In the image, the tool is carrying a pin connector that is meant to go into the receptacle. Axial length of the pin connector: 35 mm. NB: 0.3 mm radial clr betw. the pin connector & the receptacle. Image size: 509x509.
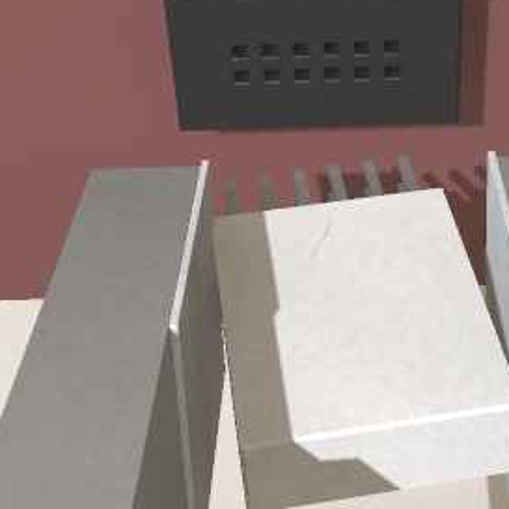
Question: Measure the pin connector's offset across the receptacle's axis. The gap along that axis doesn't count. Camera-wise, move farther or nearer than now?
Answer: Farther

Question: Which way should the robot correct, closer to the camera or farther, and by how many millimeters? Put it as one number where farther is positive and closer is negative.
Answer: +0.9 mm

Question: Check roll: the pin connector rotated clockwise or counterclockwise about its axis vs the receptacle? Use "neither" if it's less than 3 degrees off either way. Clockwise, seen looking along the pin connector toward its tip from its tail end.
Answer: neither

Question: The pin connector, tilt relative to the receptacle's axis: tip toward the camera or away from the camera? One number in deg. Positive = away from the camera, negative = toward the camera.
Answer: 2

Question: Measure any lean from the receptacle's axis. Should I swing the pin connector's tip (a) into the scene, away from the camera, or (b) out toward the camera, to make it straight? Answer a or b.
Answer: b

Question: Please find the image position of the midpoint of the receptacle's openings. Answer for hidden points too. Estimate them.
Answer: [316, 62]

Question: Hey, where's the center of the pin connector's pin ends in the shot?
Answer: [316, 184]

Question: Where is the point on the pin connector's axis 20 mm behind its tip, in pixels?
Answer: [350, 324]

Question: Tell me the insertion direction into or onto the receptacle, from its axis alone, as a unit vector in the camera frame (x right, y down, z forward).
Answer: [-0.02, -0.58, 0.81]

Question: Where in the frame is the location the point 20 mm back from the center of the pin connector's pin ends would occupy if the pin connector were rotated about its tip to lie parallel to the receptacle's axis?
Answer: [316, 333]

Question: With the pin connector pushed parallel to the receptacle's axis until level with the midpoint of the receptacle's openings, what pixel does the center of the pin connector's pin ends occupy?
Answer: [316, 56]

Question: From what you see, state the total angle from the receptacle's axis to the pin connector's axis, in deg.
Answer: 9 degrees
